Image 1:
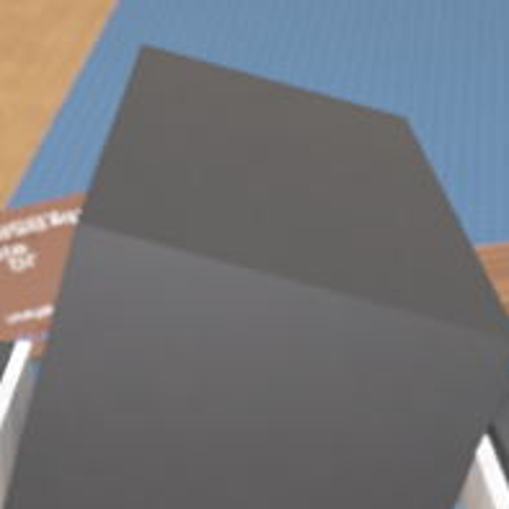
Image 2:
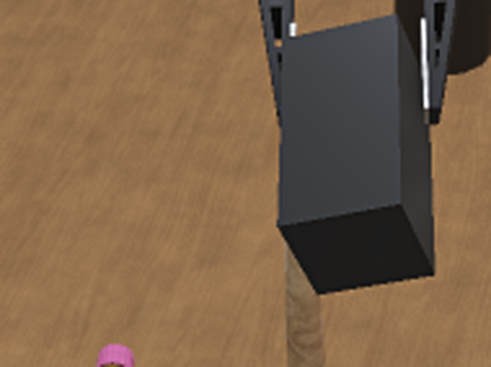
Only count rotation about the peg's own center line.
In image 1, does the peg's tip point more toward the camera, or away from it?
Away

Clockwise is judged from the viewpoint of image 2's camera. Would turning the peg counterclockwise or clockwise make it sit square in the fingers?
Clockwise
